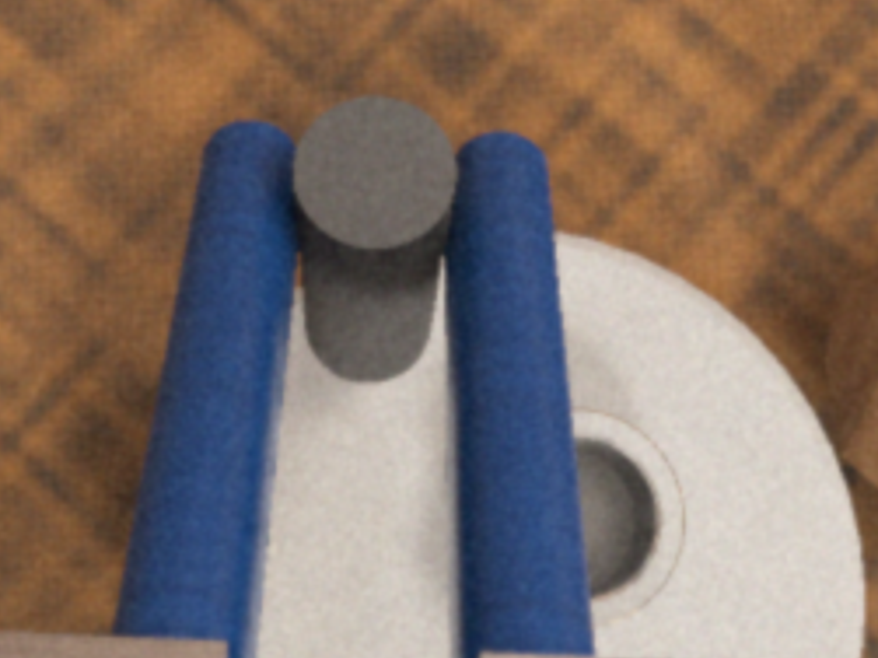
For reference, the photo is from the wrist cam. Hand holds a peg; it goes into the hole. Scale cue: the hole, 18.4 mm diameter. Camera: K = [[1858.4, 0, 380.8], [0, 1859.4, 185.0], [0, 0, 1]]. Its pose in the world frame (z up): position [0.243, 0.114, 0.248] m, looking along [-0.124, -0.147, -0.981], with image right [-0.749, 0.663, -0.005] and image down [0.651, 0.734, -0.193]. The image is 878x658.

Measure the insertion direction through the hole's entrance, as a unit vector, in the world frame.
[0.00, 0.00, -1.00]
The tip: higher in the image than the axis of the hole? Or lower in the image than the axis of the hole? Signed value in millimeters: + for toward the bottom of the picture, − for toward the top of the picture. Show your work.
Tip at (368, 321), hole at (576, 517)
Gap along the axis ≈ 1.3 mm
Pushed straight in, it lands at (368, 322)
Its miss has a component of 194.4 px toward the top of the picture
Scale that way ≈ 8.74 px/mm
Offset = 194.4 / 8.74 = 22.2 mm
Answer: -22.2
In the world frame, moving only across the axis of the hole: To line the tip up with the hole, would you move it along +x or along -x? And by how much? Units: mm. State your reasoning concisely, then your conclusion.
Move right ≈ 23.8 mm, along [-0.75, 0.66, 0.00]
Move toward the bottom of the picture ≈ 22.2 mm, along [0.66, 0.75, 0.00]
x: 23.8 × -0.75 + 22.2 × 0.66 = -3.2 mm
Answer: 3.2 mm -x
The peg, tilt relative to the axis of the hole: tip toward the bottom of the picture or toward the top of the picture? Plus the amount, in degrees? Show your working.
Tip at (368, 321)
30 mm back along its center line: (371, 238)
If it were straight, that would be at (364, 285)
The difference has a component of 46.8 px toward the top of the picture
At about 9.89 px/mm, that's 46.8 / 9.89 = 4.7 mm
Its rear end leans asin(4.7 / 30) = 9° that way, so its tip points toward the bottom of the picture
Answer: 9° down
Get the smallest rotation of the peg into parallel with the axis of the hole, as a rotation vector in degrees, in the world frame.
[-6, 7, 0]
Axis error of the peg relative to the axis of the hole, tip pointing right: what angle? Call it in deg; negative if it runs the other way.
-1
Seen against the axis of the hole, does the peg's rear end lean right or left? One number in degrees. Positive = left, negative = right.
-1
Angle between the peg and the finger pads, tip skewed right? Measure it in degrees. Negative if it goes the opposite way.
0
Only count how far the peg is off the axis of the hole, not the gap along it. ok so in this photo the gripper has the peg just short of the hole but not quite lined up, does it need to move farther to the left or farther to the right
farther to the right
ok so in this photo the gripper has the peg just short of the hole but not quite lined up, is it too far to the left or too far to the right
too far to the left
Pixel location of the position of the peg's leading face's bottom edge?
(368, 383)
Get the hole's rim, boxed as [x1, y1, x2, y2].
[497, 436, 656, 599]
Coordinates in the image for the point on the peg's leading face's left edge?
(304, 321)
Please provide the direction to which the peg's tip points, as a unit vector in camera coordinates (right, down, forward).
[-0.02, 0.34, 0.94]
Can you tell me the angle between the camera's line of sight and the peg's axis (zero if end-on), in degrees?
16
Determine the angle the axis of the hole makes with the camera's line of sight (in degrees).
6
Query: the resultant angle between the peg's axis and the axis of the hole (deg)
9
